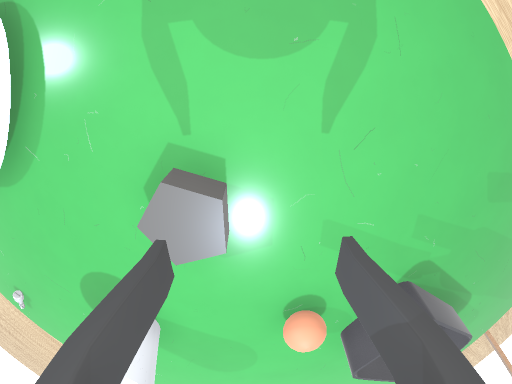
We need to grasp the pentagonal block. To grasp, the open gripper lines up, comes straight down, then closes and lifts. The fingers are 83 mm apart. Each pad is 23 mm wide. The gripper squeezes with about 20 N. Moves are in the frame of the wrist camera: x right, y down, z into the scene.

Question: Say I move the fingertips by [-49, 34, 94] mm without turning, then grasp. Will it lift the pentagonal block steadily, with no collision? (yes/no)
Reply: no

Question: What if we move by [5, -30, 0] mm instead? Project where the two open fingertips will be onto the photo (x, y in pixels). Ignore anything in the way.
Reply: [178, 198] and [350, 195]

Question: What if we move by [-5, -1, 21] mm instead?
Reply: [173, 248] and [319, 246]

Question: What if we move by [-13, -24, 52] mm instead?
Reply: [175, 205] and [297, 203]

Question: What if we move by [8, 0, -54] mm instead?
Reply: [136, 306] and [411, 294]

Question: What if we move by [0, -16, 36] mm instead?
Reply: [187, 220] and [321, 218]

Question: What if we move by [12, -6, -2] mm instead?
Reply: [192, 249] and [362, 244]

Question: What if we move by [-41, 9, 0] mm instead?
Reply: [104, 270] and [256, 277]

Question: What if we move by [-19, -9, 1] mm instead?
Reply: [135, 239] and [300, 239]
